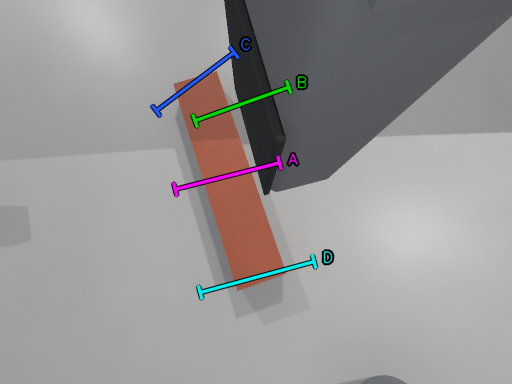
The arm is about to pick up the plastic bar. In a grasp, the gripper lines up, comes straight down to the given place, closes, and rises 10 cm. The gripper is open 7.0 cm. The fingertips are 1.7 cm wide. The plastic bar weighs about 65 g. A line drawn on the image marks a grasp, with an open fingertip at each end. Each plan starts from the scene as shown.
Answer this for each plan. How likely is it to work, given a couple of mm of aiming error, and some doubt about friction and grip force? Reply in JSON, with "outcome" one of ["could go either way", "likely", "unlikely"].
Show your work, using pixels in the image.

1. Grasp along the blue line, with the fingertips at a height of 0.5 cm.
Open fingertips: (156, 110) and (234, 52)
Way in: clear.
The fingers overlap it by 1.3 cm from their tips.
They meet a corner or a slope.
That's too steep for friction to hold.
Answer: {"outcome": "unlikely"}

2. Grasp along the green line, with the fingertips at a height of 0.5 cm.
Open fingertips: (195, 120) and (288, 87)
Way in: a finger hits the plastic bar at (194, 123).
Answer: {"outcome": "unlikely"}
